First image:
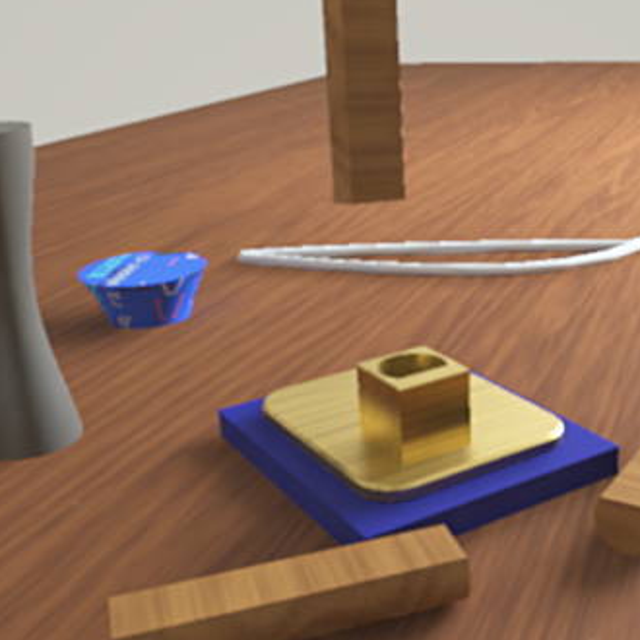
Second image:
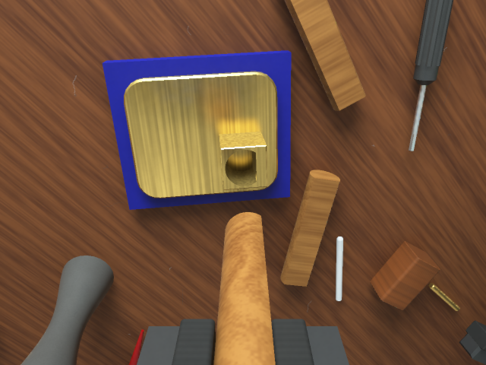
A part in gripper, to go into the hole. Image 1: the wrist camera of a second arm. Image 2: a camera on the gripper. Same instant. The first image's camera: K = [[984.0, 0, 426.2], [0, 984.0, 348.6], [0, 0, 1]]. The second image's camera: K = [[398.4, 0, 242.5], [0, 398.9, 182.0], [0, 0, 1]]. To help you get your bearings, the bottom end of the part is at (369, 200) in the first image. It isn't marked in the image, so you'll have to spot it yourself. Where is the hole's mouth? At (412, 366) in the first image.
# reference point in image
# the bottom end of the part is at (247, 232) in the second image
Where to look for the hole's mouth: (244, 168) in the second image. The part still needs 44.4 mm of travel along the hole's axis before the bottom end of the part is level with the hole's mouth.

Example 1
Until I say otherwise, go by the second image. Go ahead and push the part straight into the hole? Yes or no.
No. Swing the part's back end 4° to the right and 4° away from the viewer, pivoting on its tip. Twist it 3° anticlockwise, as seen from its back end. Move the part 4 mm to the right and 8 mm toward the viewer. Then guide it straight in.
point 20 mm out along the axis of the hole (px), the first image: (409, 292)
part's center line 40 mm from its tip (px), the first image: (361, 27)
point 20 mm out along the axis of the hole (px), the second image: (249, 186)
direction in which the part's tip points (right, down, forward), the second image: [0.00, -0.37, 0.93]
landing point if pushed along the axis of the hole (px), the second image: (238, 184)
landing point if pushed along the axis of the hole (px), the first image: (379, 369)

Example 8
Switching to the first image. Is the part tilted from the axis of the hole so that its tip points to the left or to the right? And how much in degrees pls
0°
